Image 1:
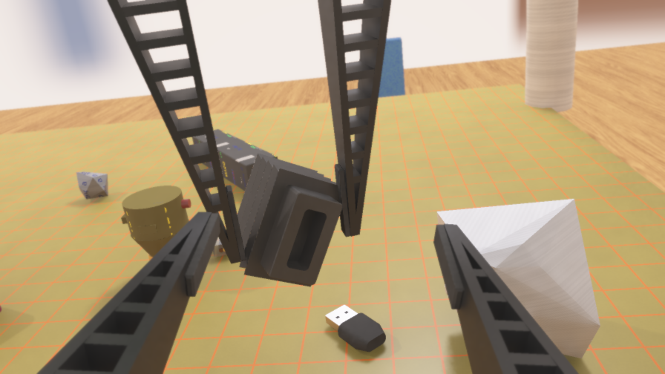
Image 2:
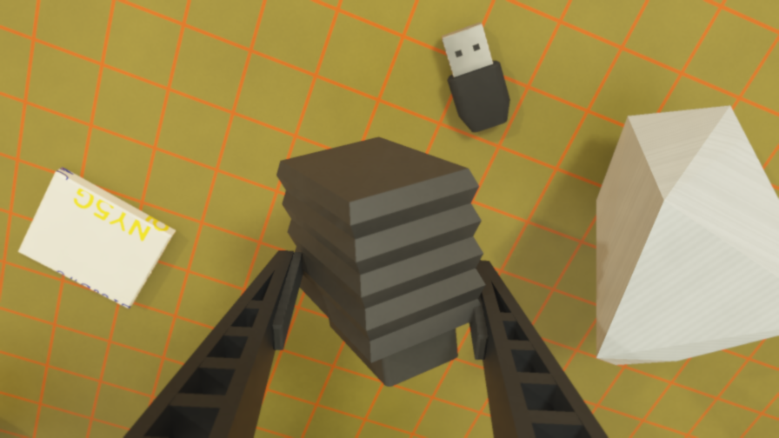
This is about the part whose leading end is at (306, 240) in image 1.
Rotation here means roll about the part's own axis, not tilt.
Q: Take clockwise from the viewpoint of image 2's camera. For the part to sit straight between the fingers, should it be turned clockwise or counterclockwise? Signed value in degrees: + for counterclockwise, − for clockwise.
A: -29
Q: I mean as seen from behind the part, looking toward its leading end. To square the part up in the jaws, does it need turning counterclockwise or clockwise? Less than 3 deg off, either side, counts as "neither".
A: Clockwise
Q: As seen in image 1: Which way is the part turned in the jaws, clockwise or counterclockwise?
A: Clockwise
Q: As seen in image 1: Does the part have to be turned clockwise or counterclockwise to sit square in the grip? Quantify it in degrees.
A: Counterclockwise, 29 deg
